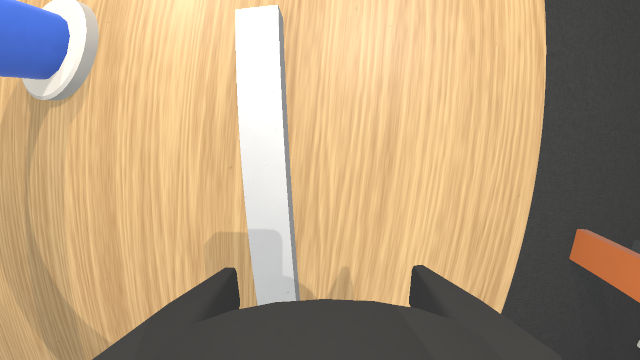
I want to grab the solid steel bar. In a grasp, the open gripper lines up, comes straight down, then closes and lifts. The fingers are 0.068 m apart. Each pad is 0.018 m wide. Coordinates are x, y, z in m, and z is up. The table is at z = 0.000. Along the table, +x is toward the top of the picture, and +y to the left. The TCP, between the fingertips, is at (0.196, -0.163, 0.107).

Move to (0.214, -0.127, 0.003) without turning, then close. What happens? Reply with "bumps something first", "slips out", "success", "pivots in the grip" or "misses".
success
